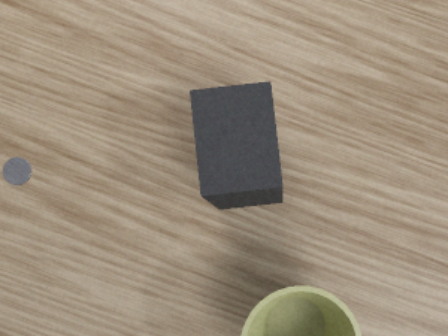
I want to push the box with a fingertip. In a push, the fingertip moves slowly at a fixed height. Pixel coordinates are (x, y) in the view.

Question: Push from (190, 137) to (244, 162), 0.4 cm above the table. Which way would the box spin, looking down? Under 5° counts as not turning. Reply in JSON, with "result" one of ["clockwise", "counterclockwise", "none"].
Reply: {"result": "clockwise"}
